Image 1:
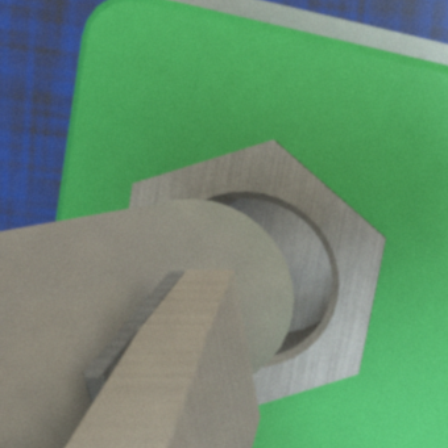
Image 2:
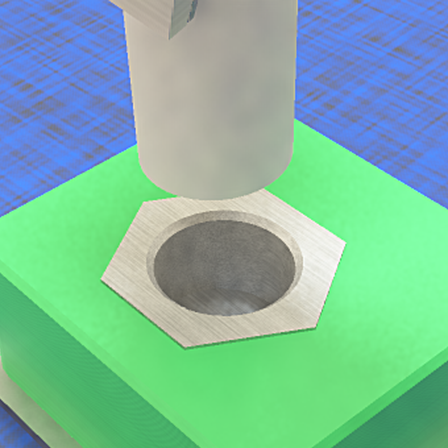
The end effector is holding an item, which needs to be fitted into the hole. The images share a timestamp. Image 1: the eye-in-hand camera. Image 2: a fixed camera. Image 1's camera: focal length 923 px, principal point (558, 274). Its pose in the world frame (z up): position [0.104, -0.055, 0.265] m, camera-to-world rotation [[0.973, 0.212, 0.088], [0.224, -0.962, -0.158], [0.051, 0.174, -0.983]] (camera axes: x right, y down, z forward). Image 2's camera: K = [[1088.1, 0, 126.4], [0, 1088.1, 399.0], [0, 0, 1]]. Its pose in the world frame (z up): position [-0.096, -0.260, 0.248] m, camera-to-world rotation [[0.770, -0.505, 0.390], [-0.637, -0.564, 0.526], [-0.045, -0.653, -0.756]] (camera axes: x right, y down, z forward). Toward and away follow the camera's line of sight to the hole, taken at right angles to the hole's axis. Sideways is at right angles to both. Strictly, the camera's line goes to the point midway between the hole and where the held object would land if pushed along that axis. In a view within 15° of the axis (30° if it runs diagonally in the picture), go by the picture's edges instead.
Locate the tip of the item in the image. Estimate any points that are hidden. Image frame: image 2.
(215, 149)
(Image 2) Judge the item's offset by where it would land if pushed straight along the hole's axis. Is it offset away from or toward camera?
Away
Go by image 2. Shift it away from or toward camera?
Toward
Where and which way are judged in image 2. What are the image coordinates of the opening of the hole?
(224, 260)
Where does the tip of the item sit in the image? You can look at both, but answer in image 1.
(196, 295)
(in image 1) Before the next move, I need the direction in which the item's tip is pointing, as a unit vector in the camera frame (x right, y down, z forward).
[0.00, -0.15, 0.99]
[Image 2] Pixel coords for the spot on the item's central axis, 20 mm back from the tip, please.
(212, 78)
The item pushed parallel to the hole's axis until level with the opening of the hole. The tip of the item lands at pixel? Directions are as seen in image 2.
(213, 256)
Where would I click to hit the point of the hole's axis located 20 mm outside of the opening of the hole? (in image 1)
(221, 298)
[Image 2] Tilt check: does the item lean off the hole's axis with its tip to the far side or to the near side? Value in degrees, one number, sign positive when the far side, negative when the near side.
+2
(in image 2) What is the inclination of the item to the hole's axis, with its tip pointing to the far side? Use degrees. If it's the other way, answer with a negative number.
+2
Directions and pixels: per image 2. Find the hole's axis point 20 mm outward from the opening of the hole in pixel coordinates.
(226, 200)
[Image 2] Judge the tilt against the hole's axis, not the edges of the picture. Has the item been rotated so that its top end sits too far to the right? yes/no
no
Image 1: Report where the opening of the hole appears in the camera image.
(248, 281)
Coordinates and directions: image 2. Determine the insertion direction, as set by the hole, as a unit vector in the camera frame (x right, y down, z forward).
[0.05, 0.65, 0.76]
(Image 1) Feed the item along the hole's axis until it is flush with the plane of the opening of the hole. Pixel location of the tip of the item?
(246, 266)
